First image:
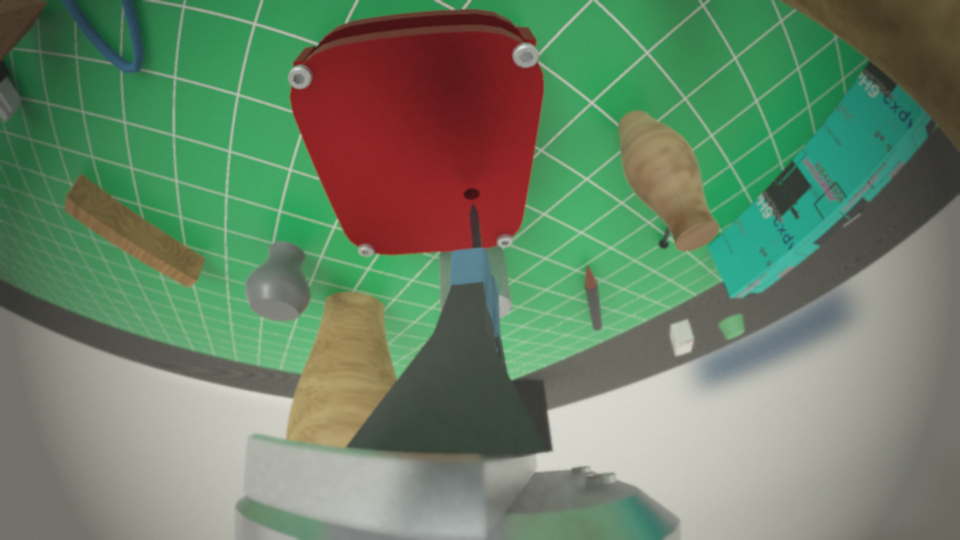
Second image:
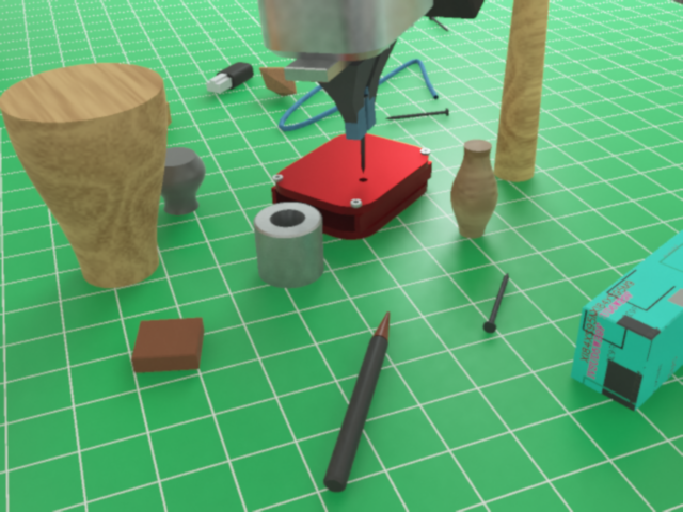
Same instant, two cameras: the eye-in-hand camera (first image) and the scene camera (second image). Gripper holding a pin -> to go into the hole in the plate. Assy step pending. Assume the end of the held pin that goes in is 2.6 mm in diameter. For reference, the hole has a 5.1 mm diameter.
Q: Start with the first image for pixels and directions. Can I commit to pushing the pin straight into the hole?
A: Yes. It's lined up and straight, so push it straight in.
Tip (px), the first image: (472, 203)
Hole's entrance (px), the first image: (471, 194)
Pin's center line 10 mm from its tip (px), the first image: (475, 229)
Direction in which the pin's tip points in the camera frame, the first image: [-0.09, -0.86, 0.51]
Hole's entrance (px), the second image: (363, 179)
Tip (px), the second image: (363, 173)
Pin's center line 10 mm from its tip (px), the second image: (363, 156)
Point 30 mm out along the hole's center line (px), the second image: (362, 127)
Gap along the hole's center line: 0.38 cm
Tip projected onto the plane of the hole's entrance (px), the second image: (363, 179)
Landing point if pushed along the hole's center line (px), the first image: (471, 194)
